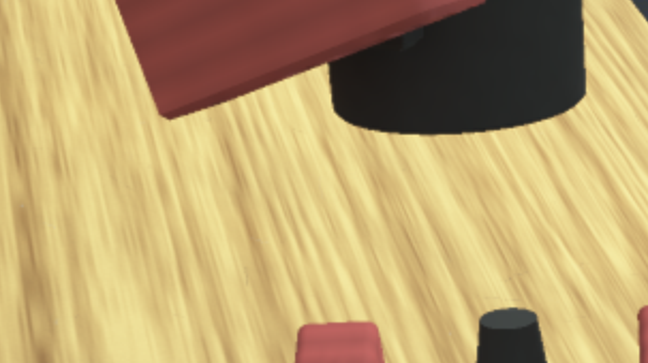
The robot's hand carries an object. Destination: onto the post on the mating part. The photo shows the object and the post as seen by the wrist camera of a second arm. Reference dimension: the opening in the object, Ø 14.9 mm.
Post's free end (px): (508,318)
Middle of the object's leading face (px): (460,101)
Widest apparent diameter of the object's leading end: 253 px
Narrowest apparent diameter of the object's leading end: 63 px
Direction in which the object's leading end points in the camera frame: [0.05, 0.87, 0.48]
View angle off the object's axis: 76.0°
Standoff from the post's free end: 15.8 mm
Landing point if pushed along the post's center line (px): (477,320)
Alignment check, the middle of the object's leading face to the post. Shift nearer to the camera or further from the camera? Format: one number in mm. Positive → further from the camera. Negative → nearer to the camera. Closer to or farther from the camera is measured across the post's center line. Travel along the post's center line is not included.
0.0
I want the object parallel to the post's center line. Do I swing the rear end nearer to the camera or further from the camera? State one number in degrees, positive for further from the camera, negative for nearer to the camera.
-0.7
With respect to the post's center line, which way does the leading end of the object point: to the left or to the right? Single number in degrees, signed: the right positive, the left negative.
0.0
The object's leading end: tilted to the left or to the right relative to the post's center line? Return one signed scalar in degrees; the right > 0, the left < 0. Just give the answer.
0.0
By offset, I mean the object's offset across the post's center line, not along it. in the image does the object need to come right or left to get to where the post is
right
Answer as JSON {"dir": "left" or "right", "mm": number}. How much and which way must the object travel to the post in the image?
{"dir": "right", "mm": 2.2}
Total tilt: 0.7°
